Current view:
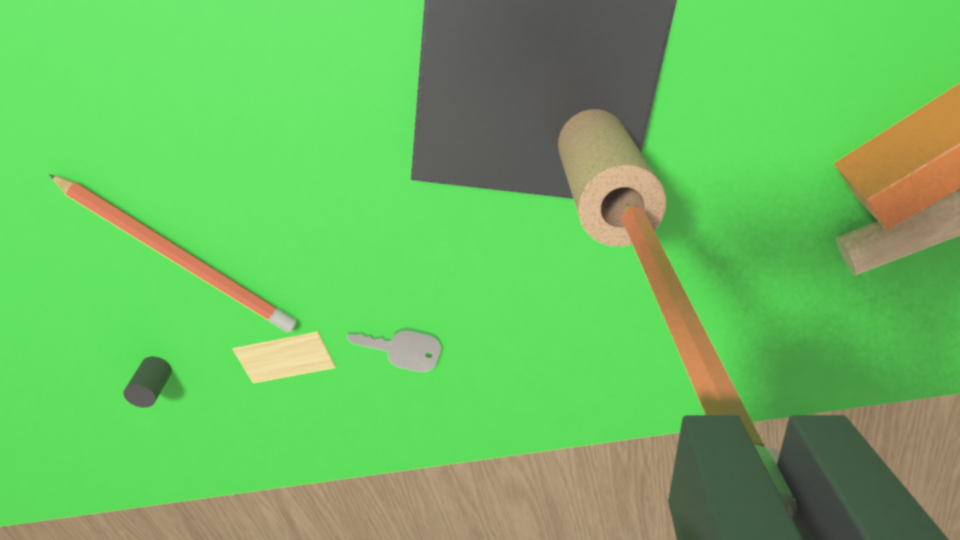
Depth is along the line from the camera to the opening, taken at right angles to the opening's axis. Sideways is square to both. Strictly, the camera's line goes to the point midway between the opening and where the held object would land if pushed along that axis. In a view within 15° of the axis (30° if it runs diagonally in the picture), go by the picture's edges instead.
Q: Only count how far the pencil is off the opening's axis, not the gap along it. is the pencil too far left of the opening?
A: no
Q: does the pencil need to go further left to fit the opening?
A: yes
